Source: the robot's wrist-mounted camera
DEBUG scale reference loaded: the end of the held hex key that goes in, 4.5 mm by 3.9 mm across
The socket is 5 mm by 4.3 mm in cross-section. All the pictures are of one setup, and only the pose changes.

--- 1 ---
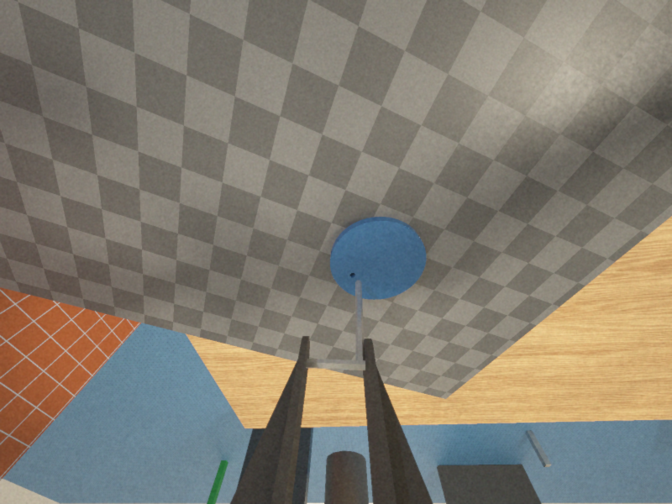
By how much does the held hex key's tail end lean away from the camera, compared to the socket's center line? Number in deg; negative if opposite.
-7
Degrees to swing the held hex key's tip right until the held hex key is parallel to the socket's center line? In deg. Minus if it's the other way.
-2
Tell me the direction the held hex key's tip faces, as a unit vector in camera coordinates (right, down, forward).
[0.07, -0.42, 0.90]

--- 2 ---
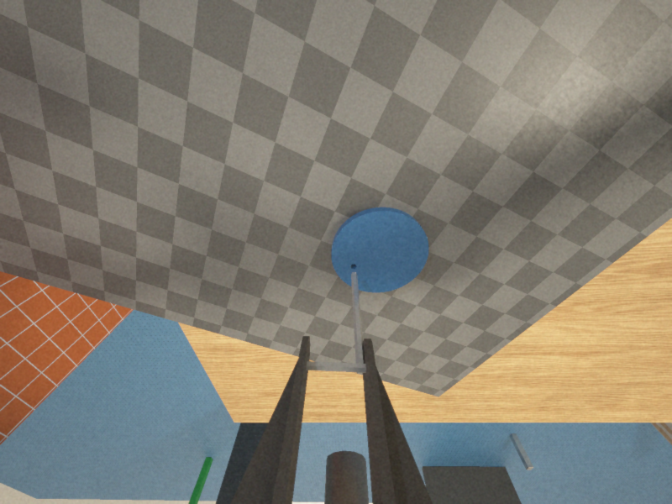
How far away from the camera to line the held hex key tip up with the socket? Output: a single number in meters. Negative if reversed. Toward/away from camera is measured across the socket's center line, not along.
0.0000
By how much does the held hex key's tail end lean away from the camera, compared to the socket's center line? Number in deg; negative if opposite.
0
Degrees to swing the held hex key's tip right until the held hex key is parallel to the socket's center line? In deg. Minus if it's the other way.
0
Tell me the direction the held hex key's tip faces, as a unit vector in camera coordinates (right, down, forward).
[0.02, -0.53, 0.85]

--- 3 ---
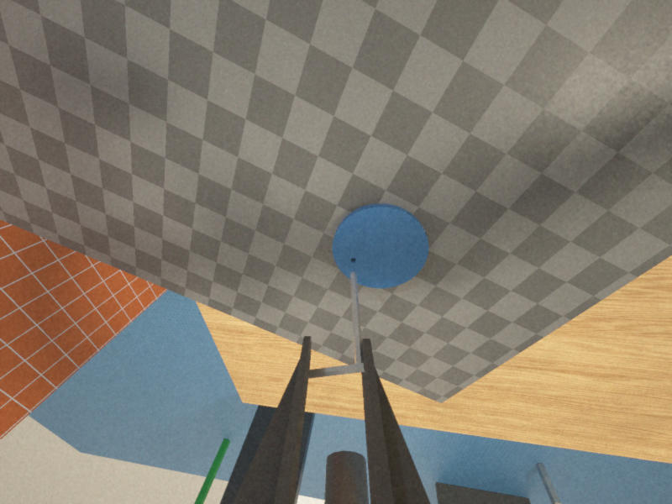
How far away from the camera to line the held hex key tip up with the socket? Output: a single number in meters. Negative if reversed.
-0.0006
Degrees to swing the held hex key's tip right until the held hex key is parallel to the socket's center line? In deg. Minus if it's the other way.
7
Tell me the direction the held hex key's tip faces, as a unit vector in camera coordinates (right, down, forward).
[0.02, -0.53, 0.85]

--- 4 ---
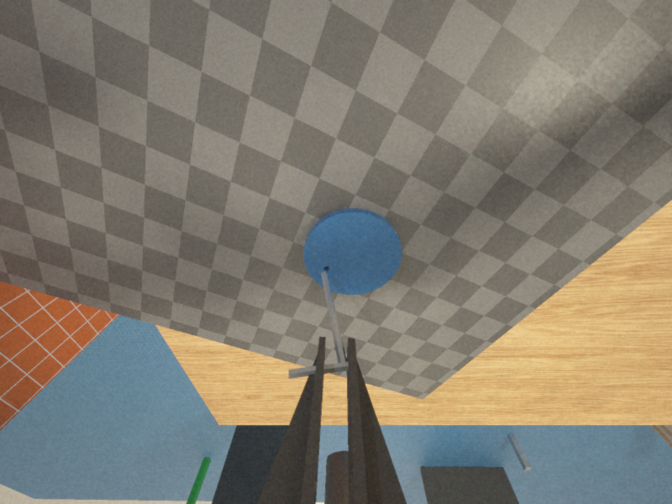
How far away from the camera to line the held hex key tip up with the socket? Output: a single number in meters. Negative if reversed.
0.0002
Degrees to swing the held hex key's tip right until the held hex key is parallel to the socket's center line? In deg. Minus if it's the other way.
11
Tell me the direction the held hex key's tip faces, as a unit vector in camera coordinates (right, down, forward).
[-0.17, -0.53, 0.83]

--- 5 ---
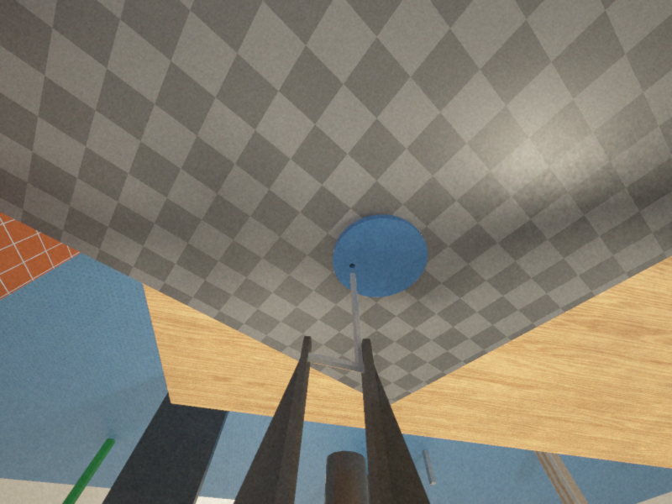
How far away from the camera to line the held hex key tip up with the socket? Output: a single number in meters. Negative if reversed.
0.0002
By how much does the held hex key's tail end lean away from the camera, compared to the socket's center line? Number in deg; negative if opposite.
0
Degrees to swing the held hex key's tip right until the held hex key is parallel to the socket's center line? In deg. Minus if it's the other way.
0
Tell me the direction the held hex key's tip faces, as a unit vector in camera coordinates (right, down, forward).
[0.01, -0.52, 0.85]

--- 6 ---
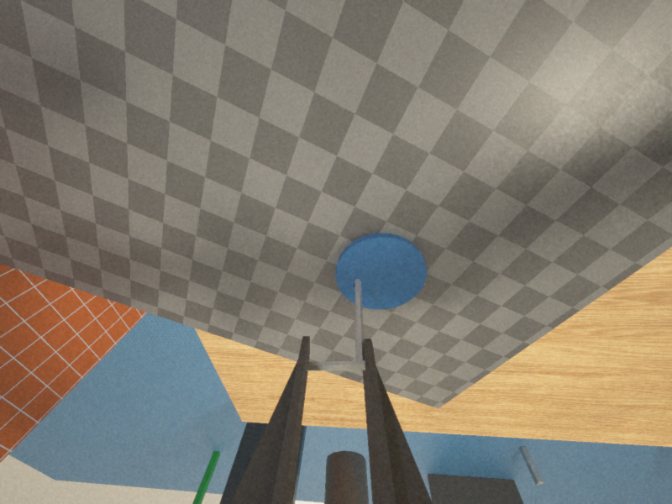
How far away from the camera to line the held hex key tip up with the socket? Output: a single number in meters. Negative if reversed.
0.0150
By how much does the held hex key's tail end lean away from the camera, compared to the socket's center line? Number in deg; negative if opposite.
-6
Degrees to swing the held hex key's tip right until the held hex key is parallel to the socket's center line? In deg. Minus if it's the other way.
0
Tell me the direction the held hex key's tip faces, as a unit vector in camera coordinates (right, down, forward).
[0.07, -0.44, 0.90]

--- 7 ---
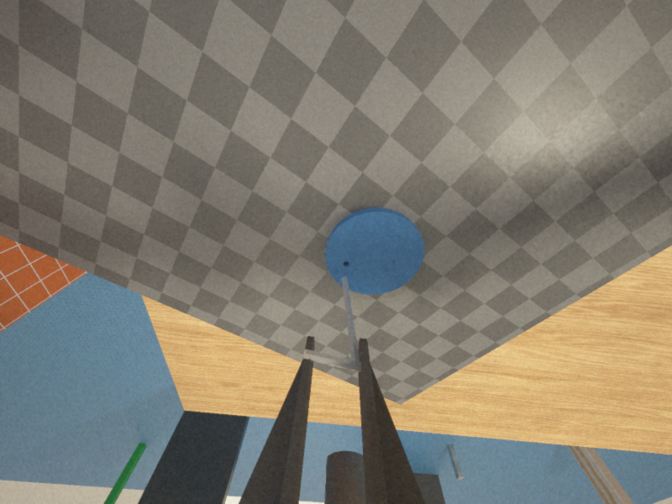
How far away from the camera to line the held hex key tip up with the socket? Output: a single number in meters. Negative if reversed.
-0.0089
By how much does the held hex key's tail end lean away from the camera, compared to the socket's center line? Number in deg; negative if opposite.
-4
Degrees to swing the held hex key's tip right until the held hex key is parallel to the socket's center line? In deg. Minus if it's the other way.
4
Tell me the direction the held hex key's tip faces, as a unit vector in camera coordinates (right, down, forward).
[-0.05, -0.47, 0.88]

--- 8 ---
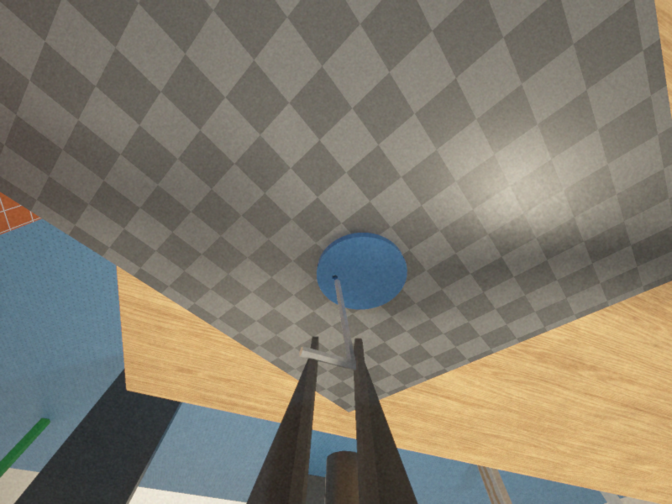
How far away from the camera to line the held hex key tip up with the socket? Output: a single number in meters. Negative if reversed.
0.0054
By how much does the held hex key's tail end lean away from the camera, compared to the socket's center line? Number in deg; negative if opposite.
-6
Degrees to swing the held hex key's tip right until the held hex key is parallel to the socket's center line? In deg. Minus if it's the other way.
6
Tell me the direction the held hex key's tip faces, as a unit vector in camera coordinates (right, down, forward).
[-0.09, -0.43, 0.90]
